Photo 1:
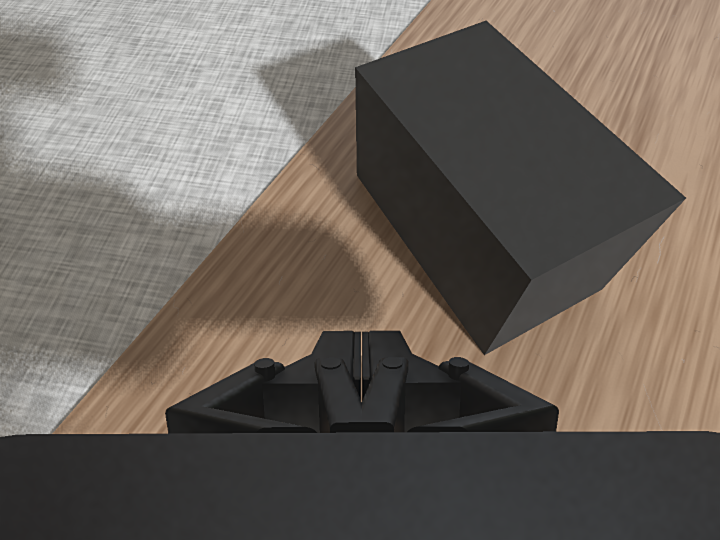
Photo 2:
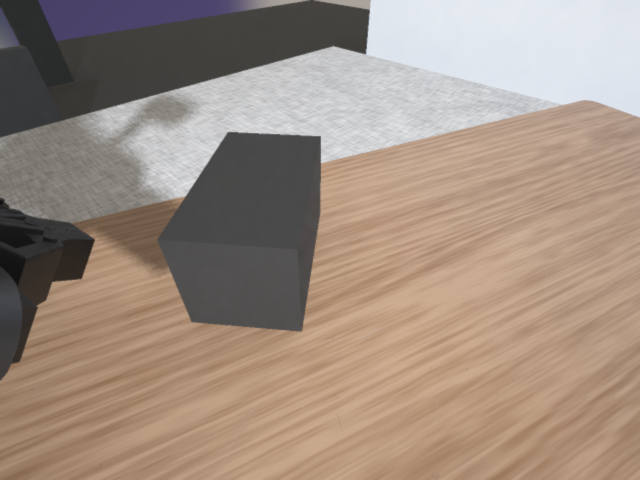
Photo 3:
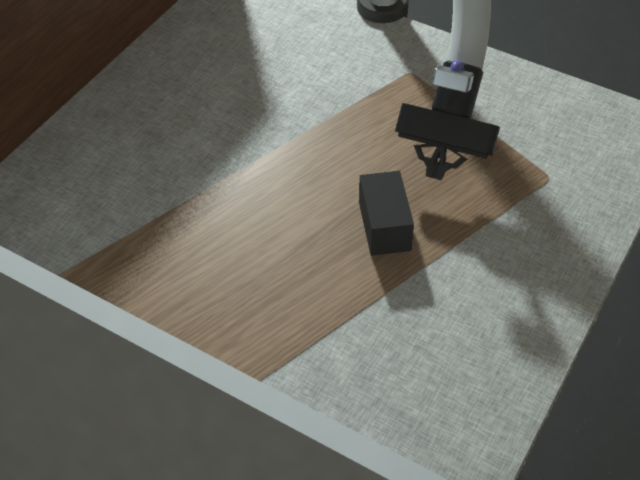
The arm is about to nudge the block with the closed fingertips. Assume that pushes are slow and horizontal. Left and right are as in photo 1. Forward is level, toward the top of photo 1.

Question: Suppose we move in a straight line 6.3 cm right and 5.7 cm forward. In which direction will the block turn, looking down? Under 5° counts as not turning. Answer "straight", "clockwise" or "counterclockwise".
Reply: counterclockwise

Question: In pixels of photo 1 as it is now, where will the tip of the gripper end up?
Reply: (546, 202)

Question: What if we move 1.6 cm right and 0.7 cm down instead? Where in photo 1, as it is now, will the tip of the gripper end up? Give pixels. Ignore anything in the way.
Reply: (415, 370)

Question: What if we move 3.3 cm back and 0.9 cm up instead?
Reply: (361, 486)
